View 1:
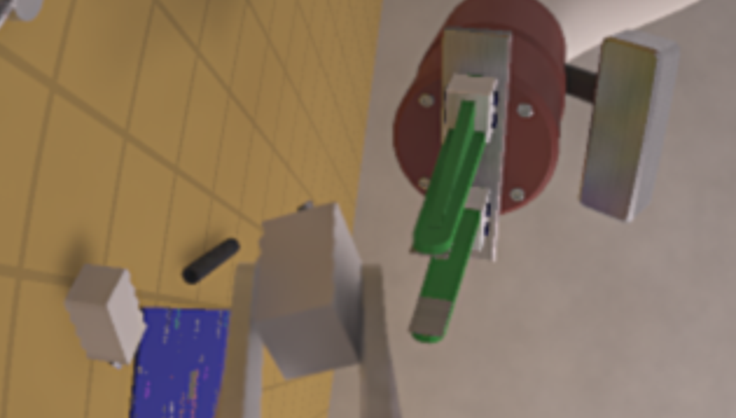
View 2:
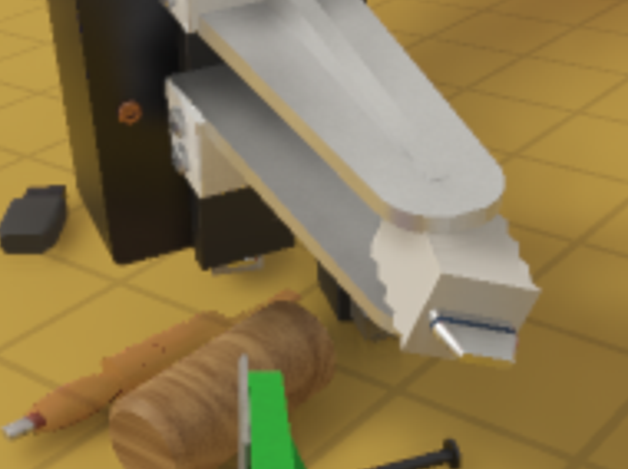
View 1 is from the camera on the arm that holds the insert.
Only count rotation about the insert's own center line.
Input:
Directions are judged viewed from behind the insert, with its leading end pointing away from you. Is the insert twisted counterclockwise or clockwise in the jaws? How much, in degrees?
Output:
Counterclockwise, 19°
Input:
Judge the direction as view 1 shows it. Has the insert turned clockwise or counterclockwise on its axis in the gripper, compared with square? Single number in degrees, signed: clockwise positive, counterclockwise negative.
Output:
-19
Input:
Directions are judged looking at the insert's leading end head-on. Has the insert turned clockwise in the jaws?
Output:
Yes
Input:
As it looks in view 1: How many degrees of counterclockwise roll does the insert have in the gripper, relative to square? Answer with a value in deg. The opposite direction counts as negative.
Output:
19
